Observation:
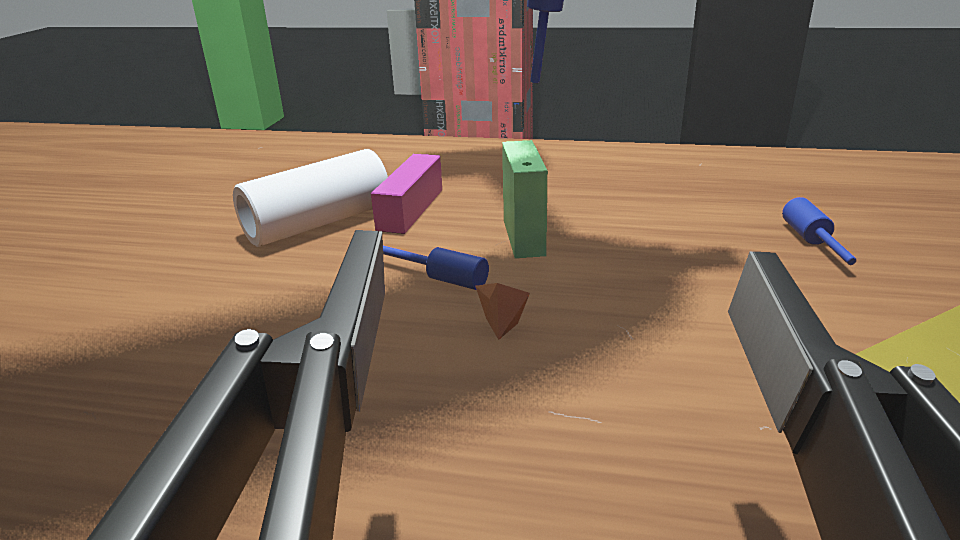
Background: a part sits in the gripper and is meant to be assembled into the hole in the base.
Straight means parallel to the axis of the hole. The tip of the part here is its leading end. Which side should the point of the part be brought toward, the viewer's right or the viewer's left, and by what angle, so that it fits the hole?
The viewer's right, 7.3°
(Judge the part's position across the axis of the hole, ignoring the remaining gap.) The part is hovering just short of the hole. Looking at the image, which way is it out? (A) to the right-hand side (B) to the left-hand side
A
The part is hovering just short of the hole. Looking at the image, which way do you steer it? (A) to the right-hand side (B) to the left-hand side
B
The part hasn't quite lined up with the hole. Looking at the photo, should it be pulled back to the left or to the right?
It should be pulled back to the left.
